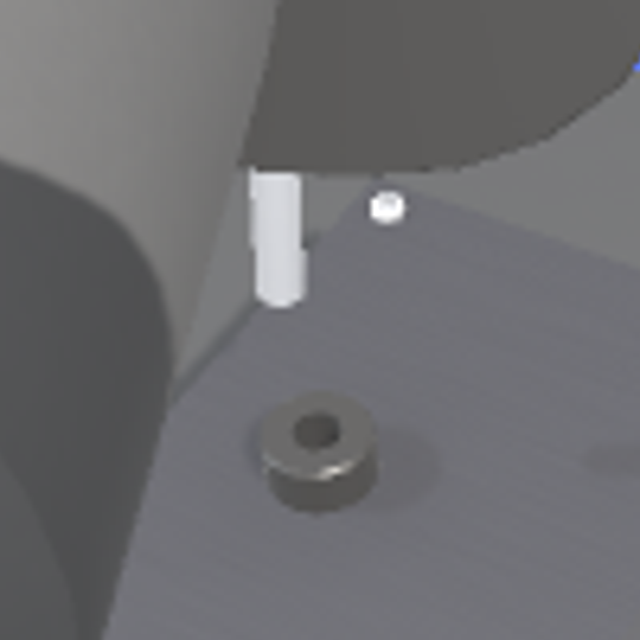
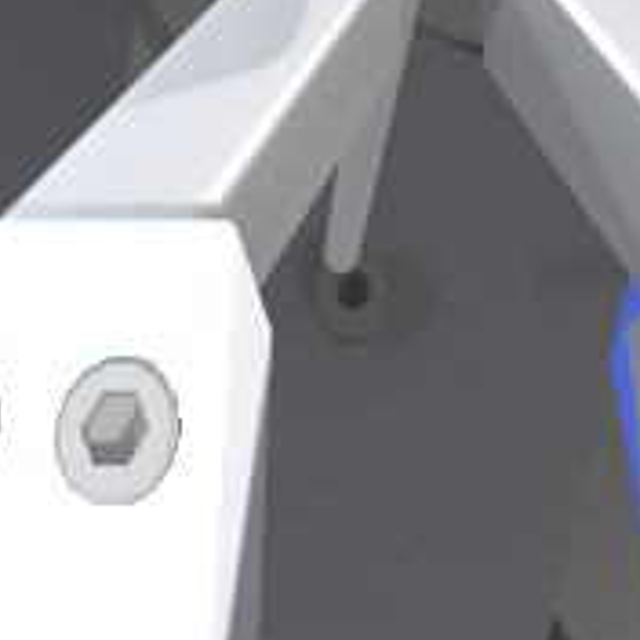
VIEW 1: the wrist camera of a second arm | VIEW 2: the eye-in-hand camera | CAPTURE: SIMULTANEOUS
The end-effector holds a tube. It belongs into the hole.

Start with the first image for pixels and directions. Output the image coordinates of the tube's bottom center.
(280, 290)

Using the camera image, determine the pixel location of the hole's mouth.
(316, 431)

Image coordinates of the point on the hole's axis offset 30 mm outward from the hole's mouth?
(290, 257)

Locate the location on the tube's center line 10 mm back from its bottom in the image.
(277, 227)

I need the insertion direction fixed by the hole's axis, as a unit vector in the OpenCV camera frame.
[0.02, 0.71, 0.71]

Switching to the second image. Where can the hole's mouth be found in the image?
(353, 289)

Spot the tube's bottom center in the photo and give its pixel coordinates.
(341, 253)

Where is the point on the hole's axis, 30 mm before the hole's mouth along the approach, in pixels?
(351, 244)

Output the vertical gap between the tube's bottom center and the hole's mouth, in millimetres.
25

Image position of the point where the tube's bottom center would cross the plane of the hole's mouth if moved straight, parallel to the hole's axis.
(343, 289)

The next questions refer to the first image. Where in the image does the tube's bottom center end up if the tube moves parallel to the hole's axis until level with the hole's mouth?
(302, 430)

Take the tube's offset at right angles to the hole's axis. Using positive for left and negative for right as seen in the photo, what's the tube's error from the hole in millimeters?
+2 mm

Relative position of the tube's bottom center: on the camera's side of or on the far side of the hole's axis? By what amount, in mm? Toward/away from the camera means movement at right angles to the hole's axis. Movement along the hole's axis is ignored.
1 mm to the far side

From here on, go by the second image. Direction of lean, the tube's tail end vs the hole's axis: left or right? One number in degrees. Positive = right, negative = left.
4
